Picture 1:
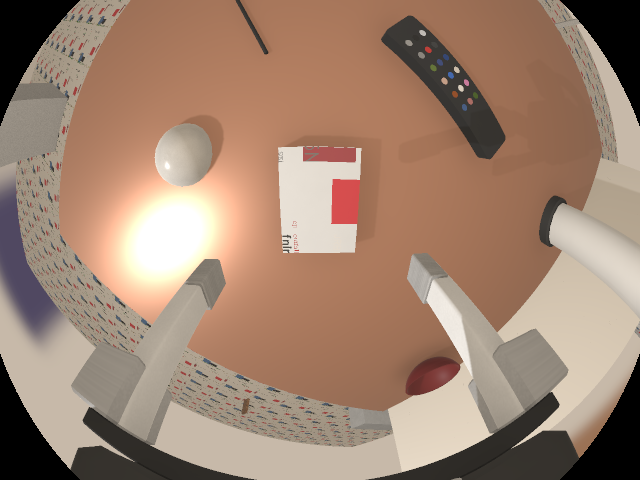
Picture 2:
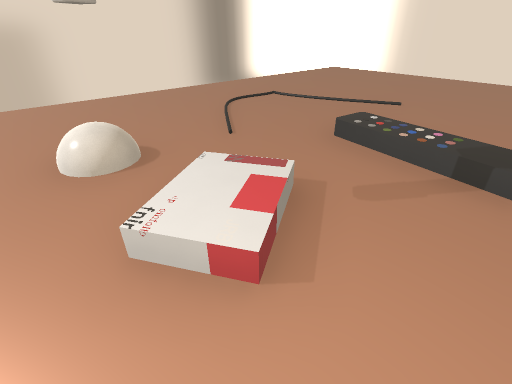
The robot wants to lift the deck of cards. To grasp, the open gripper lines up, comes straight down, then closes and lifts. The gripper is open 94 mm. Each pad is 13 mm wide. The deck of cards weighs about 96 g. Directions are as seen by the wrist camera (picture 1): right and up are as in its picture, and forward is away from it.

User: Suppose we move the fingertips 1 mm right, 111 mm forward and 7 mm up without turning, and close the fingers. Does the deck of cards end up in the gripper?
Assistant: Yes

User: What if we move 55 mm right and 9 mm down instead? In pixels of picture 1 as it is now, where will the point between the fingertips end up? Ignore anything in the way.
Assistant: (421, 285)

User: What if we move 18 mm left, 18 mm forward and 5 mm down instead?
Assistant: (284, 274)

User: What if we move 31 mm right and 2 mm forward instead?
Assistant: (379, 270)

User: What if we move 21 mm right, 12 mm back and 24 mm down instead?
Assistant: (362, 326)

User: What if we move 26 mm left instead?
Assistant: (263, 271)

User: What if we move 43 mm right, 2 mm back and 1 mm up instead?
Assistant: (404, 268)

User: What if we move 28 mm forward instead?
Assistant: (316, 264)

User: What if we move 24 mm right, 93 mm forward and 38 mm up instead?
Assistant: (344, 215)
